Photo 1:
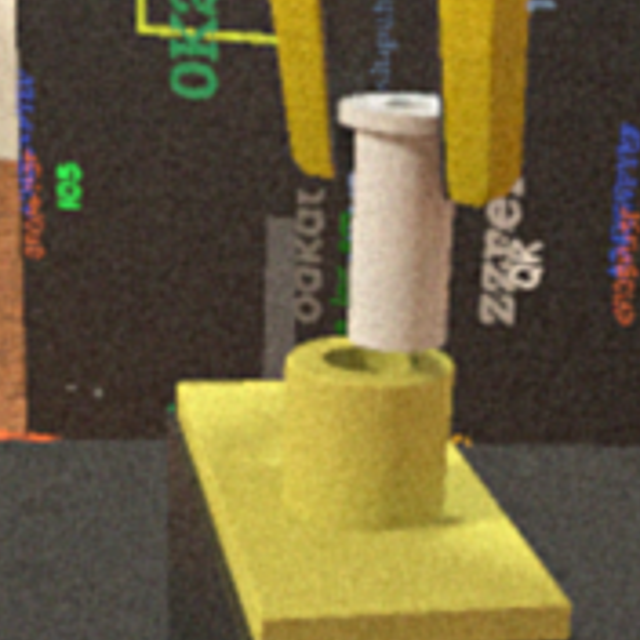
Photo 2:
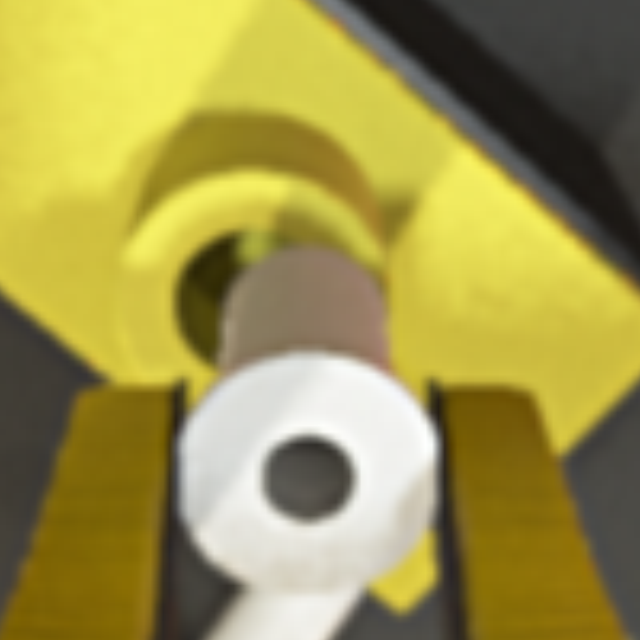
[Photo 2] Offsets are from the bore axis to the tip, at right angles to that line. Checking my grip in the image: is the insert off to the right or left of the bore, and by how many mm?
Right, 4 mm
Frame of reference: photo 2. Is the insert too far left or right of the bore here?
right
